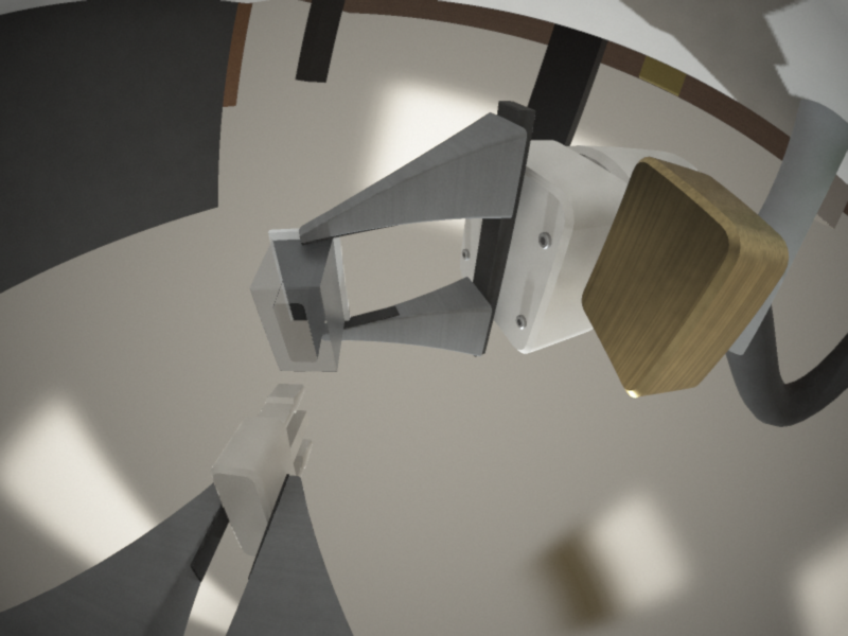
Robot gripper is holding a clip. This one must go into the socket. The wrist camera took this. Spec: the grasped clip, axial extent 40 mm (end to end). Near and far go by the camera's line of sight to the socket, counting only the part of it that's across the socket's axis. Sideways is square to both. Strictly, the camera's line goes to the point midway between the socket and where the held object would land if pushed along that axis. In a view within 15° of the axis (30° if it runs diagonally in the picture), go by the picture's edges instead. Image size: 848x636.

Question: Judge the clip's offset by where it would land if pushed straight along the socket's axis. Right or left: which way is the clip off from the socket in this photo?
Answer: It's off to the right.
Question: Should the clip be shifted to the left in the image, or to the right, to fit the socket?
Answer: It should be shifted to the left.
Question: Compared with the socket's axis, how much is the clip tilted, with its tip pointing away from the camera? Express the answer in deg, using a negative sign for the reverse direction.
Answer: +26
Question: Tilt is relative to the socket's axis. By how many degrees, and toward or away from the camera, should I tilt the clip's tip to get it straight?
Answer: 26 degrees, toward the camera.
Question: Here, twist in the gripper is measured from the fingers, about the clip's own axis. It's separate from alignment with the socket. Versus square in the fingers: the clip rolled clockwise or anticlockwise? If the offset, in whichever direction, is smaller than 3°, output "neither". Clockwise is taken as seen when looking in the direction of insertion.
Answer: neither
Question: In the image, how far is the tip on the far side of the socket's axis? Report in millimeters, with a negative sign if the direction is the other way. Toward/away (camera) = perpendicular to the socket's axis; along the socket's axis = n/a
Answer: +16
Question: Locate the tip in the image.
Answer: [295, 415]
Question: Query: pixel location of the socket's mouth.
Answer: [296, 335]
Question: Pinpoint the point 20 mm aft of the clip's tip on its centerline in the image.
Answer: [274, 459]
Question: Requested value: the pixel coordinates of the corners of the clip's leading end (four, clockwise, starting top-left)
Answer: [277, 383], [304, 384], [312, 445], [288, 443]
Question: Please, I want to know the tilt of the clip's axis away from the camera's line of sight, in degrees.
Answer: 36°
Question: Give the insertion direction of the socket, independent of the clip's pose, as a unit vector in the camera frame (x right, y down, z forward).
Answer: [-0.04, -0.72, 0.69]
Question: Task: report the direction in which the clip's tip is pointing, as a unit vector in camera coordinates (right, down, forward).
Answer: [-0.04, -0.32, 0.95]
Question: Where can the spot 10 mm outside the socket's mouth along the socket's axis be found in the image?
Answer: [289, 364]
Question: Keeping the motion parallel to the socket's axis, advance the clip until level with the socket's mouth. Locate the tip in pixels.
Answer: [303, 372]
